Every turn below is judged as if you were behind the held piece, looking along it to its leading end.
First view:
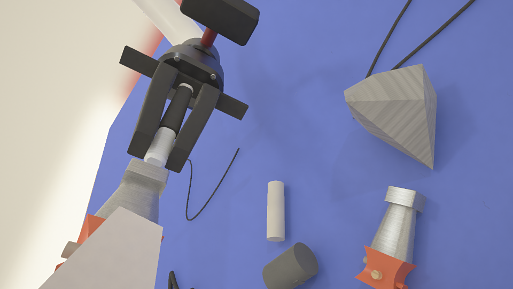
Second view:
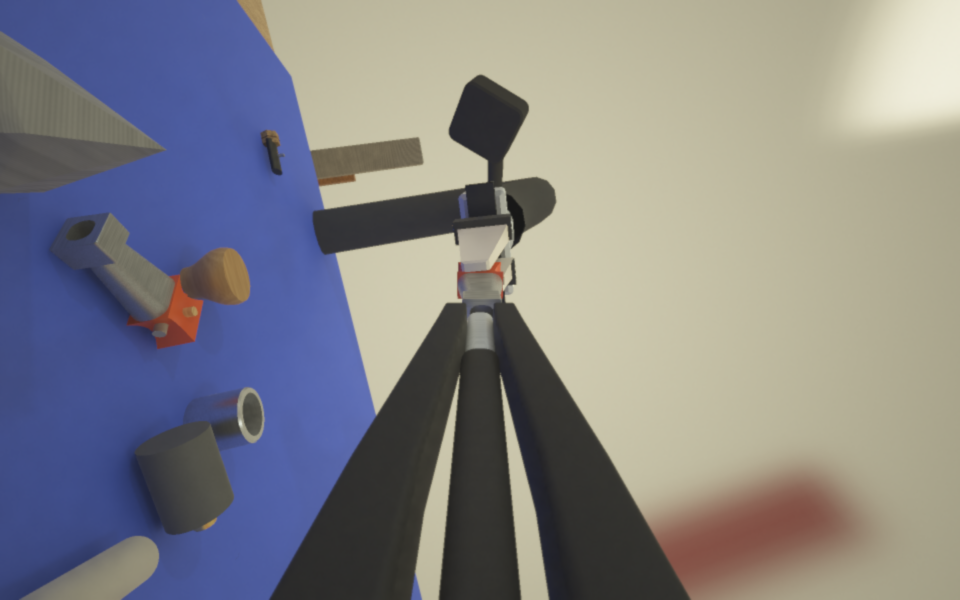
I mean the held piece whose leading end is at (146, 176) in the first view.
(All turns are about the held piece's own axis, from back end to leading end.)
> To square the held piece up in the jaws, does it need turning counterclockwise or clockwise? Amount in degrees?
clockwise, 7°
